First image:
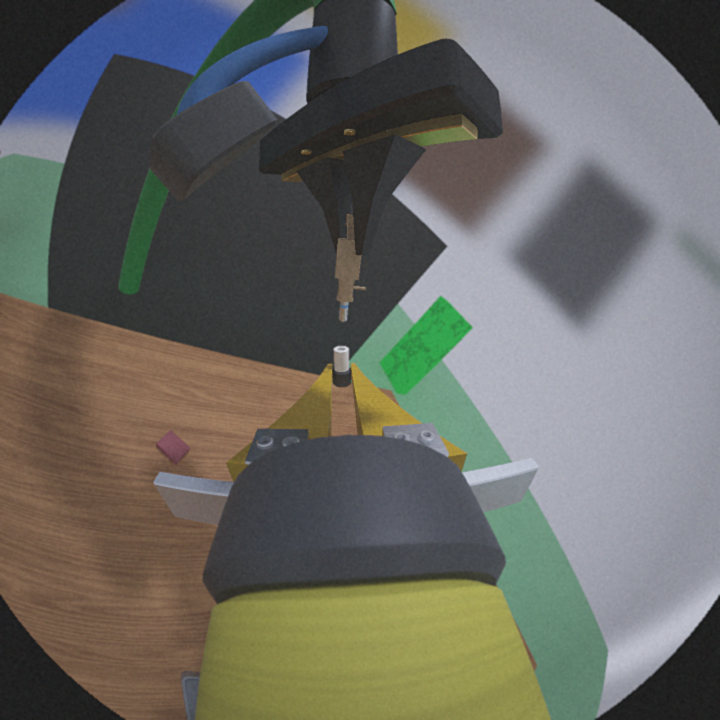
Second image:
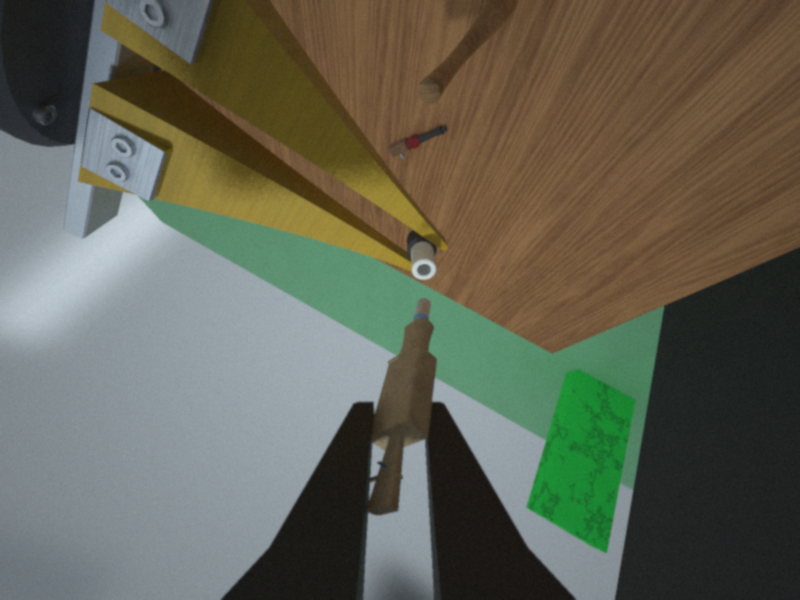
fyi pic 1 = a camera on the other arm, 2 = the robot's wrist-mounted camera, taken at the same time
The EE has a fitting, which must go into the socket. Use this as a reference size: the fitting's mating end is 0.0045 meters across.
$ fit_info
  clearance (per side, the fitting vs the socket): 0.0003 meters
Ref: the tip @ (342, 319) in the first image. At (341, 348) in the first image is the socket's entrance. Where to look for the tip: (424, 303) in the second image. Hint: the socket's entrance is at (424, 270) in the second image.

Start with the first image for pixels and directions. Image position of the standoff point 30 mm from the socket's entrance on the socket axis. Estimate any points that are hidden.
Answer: (340, 299)
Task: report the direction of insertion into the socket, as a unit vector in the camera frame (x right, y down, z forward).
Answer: [-0.01, 0.91, 0.42]
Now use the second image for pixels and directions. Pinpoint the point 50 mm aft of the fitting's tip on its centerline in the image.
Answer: (392, 458)
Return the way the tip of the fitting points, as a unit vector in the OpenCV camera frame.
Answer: [0.18, -0.59, 0.79]
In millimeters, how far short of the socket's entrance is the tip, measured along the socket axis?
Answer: 18.1 mm
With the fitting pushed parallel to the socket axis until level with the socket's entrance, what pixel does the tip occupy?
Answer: (421, 272)
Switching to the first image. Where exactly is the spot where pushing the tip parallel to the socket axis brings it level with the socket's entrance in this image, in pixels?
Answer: (343, 348)
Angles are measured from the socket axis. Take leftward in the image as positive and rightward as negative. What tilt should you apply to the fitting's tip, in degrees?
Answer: -5°
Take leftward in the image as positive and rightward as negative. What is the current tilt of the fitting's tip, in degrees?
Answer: 5°
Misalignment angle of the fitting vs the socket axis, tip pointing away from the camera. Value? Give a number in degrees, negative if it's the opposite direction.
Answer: 9
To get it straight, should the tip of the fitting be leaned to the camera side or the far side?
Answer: Lean it 9° to the camera side.
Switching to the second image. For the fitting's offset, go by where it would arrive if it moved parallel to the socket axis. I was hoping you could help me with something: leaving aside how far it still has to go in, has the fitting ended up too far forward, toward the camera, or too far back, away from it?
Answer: back
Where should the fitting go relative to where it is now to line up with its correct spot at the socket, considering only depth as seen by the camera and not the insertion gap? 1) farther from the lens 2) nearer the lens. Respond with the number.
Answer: 2
